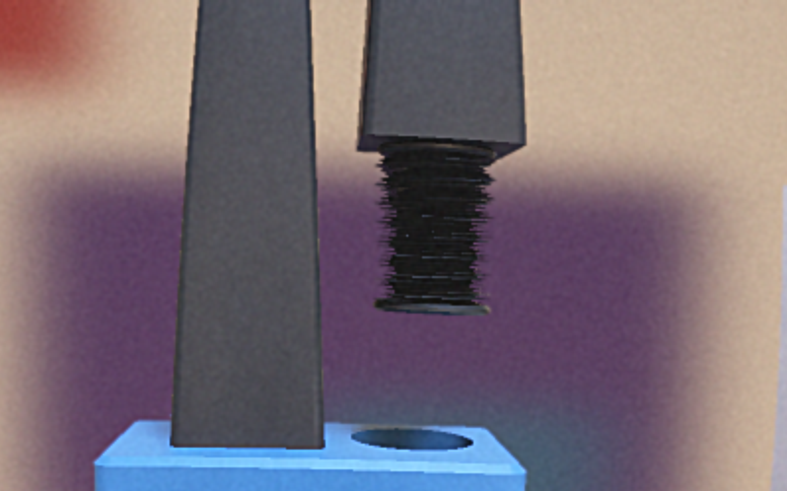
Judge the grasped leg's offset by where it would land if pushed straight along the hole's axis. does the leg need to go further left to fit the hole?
yes
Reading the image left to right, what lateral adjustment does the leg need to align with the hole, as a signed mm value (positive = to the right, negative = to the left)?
-1.9 mm
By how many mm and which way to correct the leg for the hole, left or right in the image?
1.9 mm left
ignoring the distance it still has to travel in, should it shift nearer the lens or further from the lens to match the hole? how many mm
further from the lens, 4.1 mm
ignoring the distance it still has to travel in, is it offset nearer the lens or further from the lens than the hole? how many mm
nearer the lens, 4.1 mm
